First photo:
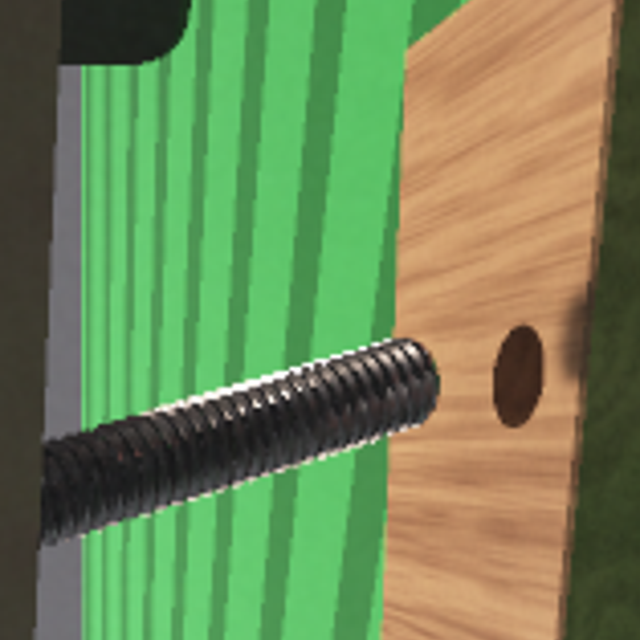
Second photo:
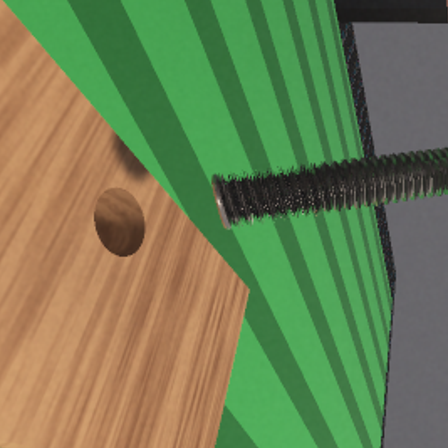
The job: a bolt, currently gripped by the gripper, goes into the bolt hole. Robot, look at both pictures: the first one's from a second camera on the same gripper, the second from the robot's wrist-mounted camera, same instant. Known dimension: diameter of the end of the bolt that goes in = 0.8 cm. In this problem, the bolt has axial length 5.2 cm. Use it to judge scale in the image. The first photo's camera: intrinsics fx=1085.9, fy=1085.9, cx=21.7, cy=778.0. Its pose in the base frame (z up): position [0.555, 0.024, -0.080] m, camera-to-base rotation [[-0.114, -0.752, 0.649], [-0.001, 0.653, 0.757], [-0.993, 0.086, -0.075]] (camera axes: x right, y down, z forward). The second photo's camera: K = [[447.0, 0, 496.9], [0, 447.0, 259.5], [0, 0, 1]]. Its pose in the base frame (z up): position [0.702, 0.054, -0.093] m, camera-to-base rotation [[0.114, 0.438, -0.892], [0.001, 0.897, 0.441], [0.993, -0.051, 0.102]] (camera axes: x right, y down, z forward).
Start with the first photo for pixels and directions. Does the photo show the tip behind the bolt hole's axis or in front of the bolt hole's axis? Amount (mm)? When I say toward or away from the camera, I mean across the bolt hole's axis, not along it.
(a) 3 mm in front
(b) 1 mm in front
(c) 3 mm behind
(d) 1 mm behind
a
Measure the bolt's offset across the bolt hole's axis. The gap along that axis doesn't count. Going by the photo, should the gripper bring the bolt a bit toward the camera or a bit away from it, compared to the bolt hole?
A bit away from the camera, 3 mm.
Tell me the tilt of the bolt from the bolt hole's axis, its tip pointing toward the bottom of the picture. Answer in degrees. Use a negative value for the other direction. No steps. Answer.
-11
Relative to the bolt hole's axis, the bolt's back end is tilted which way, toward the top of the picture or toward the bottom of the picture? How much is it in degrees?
11° down
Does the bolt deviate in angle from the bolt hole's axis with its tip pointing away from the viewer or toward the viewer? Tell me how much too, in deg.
19° away
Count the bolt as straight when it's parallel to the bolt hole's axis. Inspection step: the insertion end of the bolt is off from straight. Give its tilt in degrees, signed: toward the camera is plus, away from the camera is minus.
-19°
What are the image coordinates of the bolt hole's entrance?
(517, 377)
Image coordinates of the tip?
(409, 382)
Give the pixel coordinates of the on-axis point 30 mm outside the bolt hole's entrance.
(196, 396)
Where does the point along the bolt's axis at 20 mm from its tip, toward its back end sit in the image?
(223, 439)
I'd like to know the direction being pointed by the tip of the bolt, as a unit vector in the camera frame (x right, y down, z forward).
[0.88, -0.35, 0.31]
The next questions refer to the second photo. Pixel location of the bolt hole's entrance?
(121, 222)
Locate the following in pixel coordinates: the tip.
(218, 202)
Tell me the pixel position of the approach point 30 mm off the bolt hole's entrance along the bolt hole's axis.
(357, 213)
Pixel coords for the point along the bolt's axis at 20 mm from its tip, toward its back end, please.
(366, 182)
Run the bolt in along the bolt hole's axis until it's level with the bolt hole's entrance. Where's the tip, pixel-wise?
(128, 205)
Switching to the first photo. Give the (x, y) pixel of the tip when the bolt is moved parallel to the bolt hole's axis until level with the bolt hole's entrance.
(533, 374)
